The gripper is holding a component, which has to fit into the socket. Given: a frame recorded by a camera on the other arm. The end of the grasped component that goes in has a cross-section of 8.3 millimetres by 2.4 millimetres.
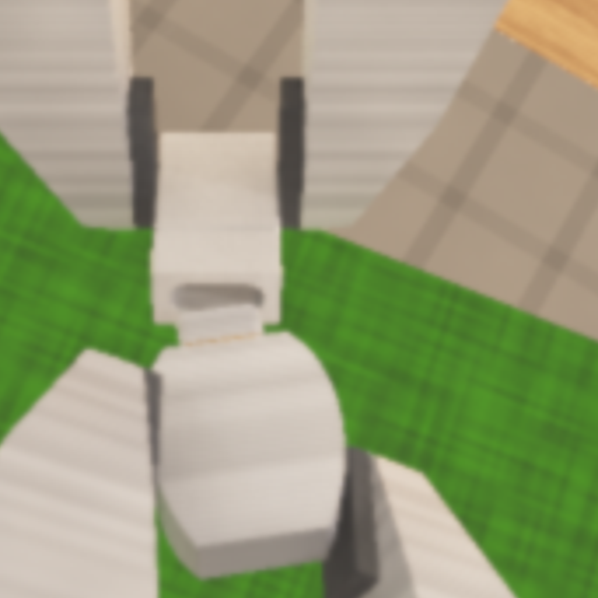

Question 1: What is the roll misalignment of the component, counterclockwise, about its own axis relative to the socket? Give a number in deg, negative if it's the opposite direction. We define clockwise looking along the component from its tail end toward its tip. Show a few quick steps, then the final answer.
Across its tip, its midline runs from (178, 320) to (255, 309)
Matched to the socket, that would run from (178, 319) to (255, 310)
So it's rolled about 1° counterclockwise
Answer: 1
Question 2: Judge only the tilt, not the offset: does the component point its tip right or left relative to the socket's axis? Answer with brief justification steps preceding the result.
Tip at (217, 315)
20 mm back along its center line: (250, 491)
If it were straight, that would be at (215, 468)
The difference has a component of 36.3 px right
At about 11.01 px/mm, that's 36.3 / 11.01 = 3.3 mm
Its tail end leans asin(3.3 / 20) = 9° that way, so its tip points left
Answer: Left
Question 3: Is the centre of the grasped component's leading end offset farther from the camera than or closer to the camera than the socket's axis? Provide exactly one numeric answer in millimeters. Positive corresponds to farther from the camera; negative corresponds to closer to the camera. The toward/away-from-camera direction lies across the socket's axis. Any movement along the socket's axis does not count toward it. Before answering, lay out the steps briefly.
Tip at (217, 315), socket at (216, 299)
Gap along the axis ≈ 2.1 mm
Pushed straight in, it lands at (217, 300)
Its miss has a component of 1.5 px farther from the camera
Scale that way ≈ 7.34 px/mm
Offset = 1.5 / 7.34 = 0.2 mm
Answer: 0.2
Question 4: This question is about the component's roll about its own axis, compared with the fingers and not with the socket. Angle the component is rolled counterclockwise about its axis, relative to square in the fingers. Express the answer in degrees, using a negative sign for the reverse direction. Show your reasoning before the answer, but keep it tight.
Across its tip, its midline runs from (178, 320) to (255, 309)
Square in the fingers, that would run from (182, 308) to (250, 321)
So it's rolled about 29° counterclockwise
Answer: 29
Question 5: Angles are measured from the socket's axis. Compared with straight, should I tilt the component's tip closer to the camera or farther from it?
Farther from the camera.
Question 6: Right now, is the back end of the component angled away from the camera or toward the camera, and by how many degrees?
Away from the camera, 12 degrees
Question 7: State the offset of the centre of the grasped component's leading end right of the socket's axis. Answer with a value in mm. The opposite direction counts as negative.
0.1
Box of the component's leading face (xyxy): [178, 304, 255, 325]
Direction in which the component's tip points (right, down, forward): [-0.16, -0.85, 0.49]
